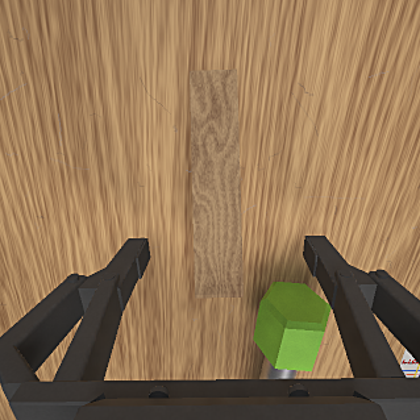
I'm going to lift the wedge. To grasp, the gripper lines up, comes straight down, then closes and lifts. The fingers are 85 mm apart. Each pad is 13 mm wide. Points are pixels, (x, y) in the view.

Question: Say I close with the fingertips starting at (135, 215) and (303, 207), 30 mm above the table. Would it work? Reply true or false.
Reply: true
